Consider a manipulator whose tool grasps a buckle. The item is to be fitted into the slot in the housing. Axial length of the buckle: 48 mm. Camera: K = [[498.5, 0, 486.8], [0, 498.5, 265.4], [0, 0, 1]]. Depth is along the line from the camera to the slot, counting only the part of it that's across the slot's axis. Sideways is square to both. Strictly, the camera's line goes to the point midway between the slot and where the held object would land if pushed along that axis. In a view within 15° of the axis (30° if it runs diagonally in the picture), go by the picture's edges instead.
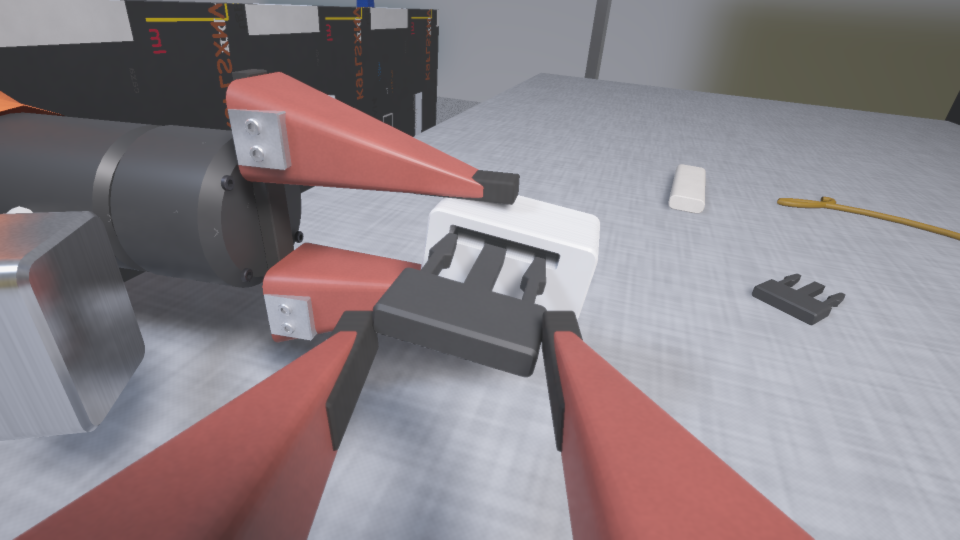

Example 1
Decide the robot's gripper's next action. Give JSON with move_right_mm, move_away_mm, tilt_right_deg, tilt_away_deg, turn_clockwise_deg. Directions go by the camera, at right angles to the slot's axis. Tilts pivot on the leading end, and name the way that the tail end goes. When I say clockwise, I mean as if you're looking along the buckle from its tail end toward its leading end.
{"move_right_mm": 1.5, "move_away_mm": -2.2, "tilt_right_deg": 0, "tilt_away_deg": 0, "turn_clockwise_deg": 0}
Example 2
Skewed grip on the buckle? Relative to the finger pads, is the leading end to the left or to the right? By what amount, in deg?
11° right
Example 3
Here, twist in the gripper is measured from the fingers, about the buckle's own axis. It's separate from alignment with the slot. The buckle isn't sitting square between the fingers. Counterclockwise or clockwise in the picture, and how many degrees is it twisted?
Clockwise, 12°
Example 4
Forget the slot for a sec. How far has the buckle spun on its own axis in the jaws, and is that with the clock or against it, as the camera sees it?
12 degrees with the clock
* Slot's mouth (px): (503, 247)
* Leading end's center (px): (494, 253)
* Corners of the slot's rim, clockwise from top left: (450, 223), (561, 254), (556, 270), (447, 240)
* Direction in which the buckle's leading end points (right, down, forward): [0.22, -0.44, 0.87]
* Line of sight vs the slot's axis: 27°
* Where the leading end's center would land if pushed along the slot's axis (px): (496, 250)
